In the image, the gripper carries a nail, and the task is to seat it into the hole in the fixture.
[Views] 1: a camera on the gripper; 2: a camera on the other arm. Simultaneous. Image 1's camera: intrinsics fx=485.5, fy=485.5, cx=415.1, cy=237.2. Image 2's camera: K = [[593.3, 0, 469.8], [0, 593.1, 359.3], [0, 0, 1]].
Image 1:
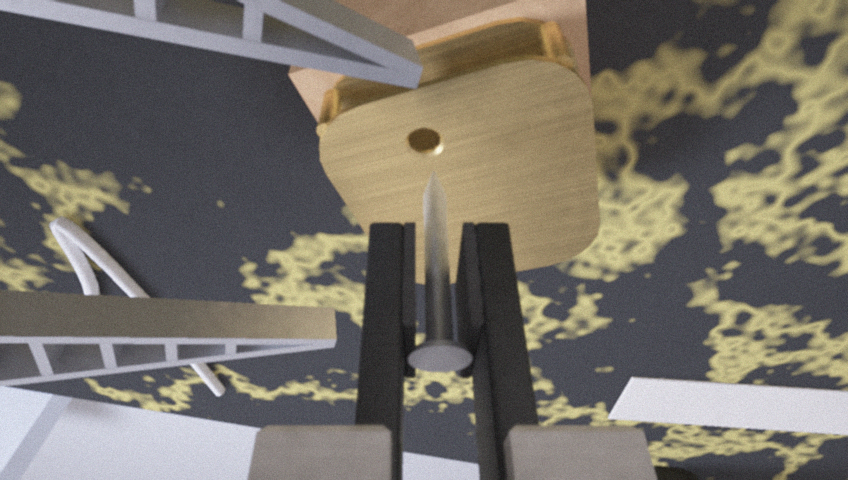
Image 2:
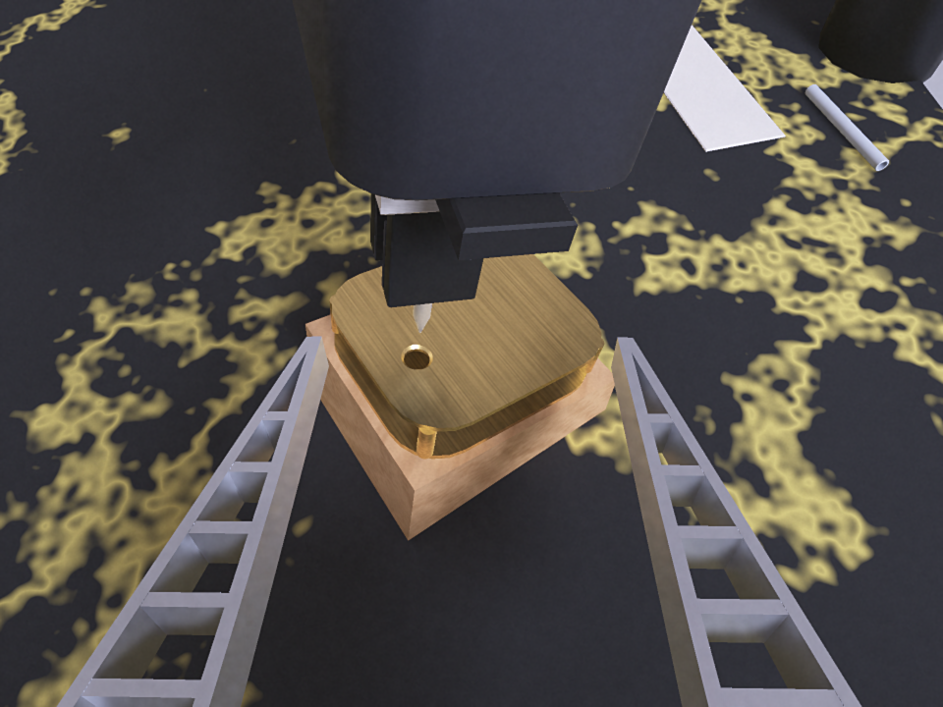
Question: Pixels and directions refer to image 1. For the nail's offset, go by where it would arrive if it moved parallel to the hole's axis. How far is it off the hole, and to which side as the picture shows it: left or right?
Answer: 2.0 mm to the right
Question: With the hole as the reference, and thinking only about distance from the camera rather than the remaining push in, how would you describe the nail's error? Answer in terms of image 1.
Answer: Further from the camera than the target
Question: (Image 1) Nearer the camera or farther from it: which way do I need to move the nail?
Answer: Nearer the camera.
